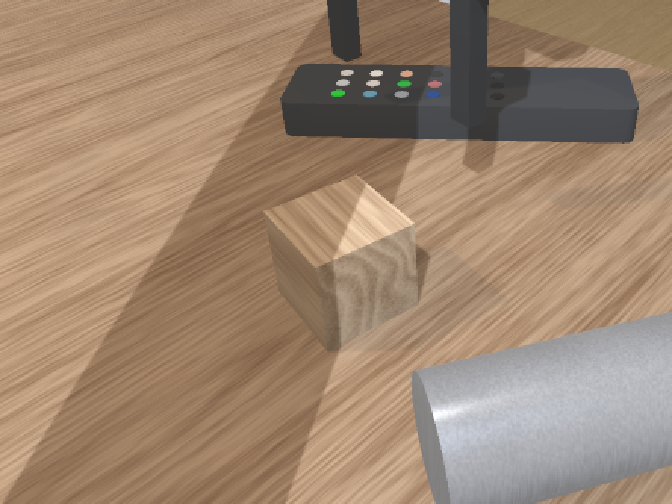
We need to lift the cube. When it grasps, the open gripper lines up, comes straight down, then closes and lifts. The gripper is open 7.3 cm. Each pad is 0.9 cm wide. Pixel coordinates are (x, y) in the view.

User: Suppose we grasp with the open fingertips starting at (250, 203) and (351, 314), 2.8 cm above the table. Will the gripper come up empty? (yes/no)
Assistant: no
